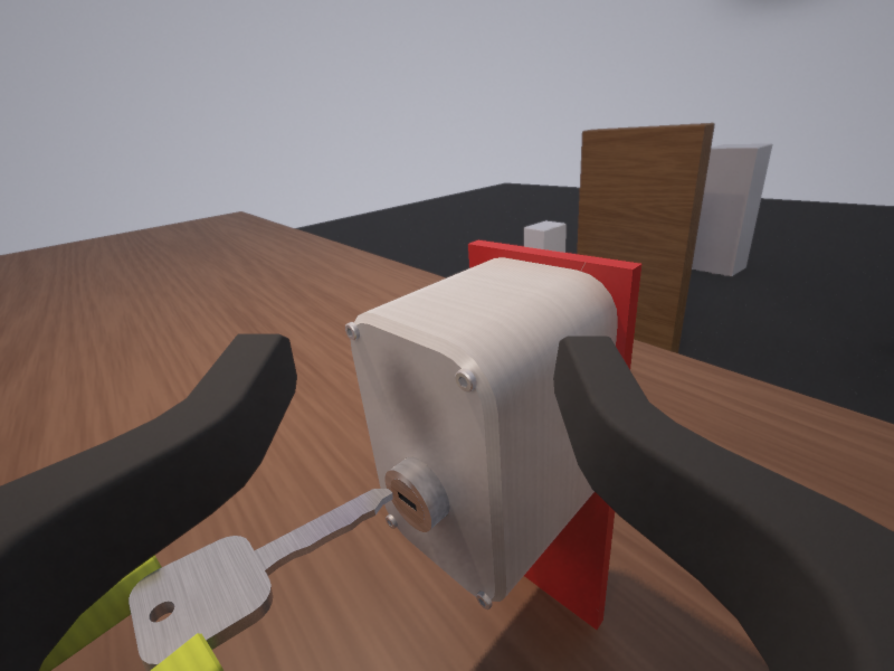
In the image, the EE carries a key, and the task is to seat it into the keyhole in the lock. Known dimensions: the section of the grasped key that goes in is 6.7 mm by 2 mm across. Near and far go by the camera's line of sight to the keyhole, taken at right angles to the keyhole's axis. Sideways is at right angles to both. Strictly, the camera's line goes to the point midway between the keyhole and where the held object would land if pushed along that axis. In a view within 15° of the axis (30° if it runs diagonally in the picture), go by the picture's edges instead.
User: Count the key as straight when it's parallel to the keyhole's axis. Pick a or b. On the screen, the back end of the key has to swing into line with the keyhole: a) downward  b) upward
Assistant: a
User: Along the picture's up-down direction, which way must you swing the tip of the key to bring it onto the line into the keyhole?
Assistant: Upward
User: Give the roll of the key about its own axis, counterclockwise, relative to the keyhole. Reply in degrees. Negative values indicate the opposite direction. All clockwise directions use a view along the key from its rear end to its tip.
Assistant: 0
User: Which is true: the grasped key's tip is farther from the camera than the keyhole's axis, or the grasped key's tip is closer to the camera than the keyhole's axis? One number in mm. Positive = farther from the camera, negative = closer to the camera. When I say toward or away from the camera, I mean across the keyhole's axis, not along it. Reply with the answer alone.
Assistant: +1
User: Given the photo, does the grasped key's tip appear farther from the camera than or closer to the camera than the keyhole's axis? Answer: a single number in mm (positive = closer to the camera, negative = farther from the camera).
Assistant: -1
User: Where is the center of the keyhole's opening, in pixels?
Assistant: (407, 501)
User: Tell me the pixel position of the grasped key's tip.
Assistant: (390, 493)
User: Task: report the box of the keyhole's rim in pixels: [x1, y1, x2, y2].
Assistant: [397, 490, 417, 511]
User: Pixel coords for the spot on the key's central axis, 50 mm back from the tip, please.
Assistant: (160, 619)
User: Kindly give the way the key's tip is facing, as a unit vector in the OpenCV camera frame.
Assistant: [0.76, -0.24, 0.61]
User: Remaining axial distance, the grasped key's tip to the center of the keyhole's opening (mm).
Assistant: 2 mm
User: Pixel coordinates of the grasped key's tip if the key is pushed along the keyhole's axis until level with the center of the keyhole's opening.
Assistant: (397, 488)
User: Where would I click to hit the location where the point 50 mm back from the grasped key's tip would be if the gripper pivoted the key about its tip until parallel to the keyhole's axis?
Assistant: (175, 657)
